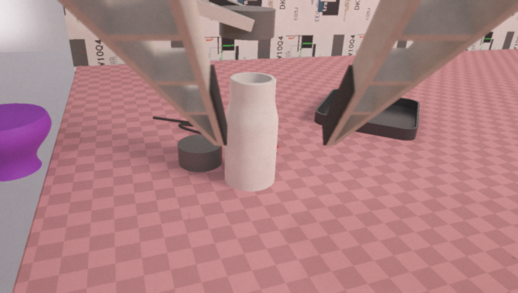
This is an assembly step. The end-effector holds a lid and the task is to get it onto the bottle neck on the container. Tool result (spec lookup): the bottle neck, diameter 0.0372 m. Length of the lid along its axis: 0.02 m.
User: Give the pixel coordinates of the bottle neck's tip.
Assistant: x=253, y=77
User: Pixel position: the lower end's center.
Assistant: x=246, y=35
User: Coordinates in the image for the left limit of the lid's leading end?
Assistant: x=219, y=34
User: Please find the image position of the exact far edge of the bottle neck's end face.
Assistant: x=253, y=72
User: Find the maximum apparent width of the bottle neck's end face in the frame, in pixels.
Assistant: 44 px
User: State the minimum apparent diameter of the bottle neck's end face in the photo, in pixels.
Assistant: 12 px
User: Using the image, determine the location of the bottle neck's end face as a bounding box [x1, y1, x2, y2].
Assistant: [230, 72, 275, 84]
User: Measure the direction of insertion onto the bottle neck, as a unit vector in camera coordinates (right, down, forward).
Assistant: [-0.04, 0.90, 0.43]
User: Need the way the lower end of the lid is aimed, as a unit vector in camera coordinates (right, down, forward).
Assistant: [-0.04, 0.90, 0.43]
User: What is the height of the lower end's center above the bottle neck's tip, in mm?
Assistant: 32.5 mm
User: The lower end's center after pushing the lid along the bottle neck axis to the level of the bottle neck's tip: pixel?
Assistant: x=245, y=77
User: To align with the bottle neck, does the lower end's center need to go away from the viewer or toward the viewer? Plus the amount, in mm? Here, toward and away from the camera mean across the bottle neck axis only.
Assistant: Can't tell exactly from this view: somewhere between 10.0 mm toward and 3.0 mm away. A closer look or another angle would help.
